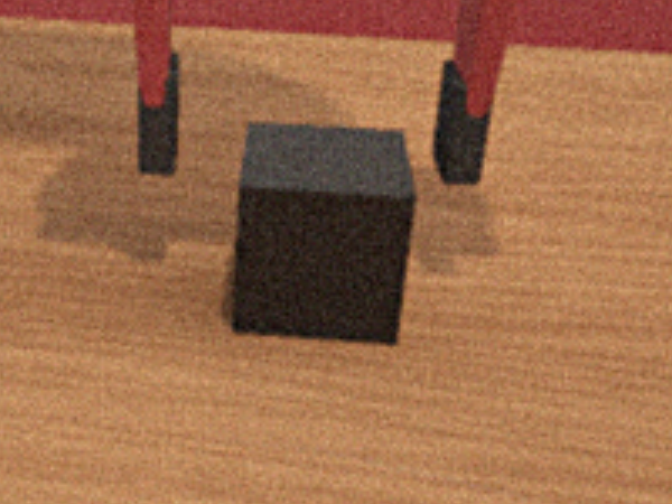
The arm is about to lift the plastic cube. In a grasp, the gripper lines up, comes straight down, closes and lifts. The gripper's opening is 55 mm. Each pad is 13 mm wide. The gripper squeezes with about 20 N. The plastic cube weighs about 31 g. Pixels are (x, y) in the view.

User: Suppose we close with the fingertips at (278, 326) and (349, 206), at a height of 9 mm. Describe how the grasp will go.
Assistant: It's held firmly, and lifts cleanly.
